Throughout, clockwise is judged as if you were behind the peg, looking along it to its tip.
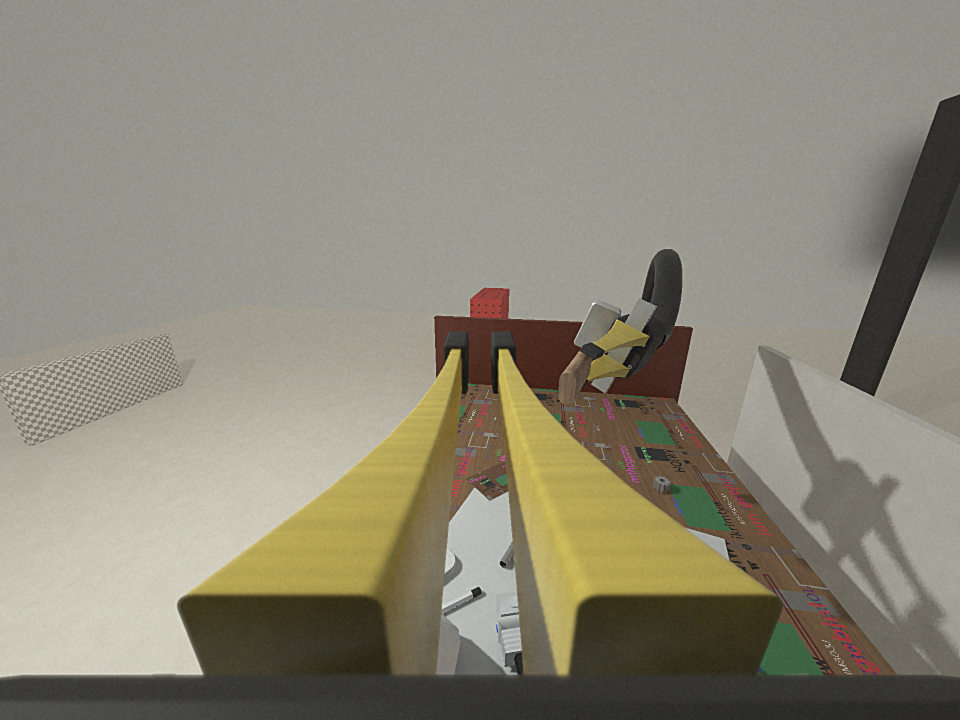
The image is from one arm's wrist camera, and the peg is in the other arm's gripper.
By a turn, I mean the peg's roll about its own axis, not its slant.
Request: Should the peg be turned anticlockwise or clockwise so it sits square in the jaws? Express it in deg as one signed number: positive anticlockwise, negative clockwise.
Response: +20
